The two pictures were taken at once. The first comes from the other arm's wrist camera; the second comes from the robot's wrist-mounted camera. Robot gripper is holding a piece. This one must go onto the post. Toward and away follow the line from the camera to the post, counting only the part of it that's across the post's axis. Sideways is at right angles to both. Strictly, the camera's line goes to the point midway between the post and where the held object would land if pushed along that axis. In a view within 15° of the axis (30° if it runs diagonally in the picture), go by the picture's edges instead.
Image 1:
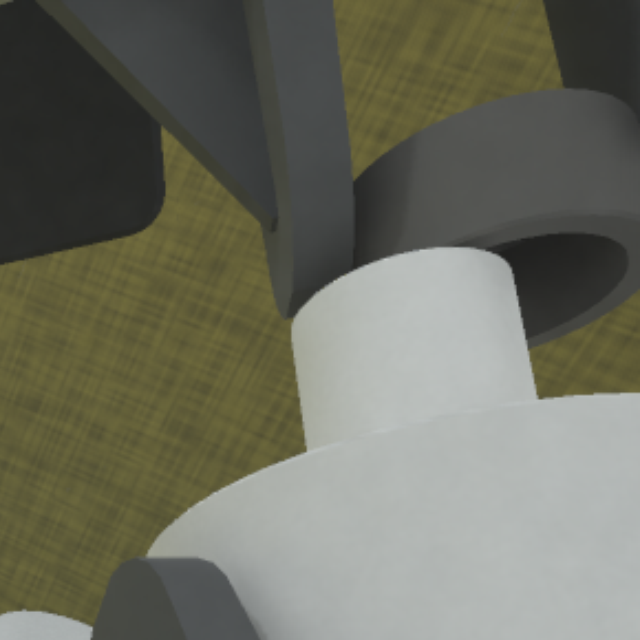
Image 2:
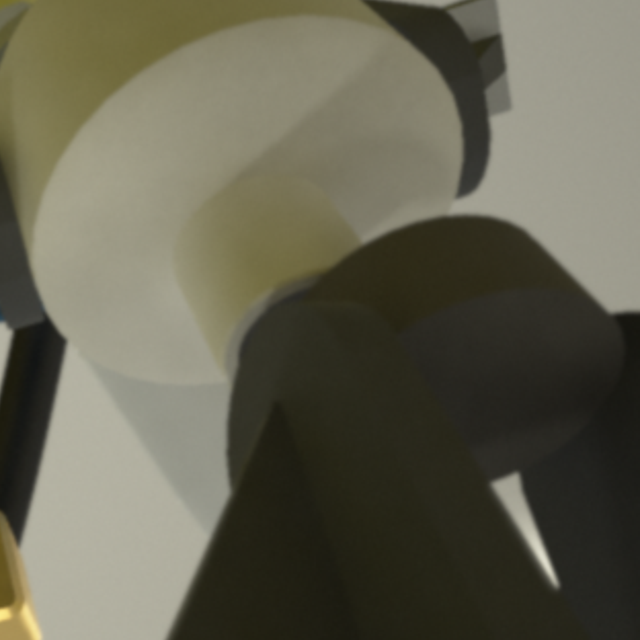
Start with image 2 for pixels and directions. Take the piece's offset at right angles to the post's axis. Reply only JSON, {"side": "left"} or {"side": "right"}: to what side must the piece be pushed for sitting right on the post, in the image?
{"side": "left"}
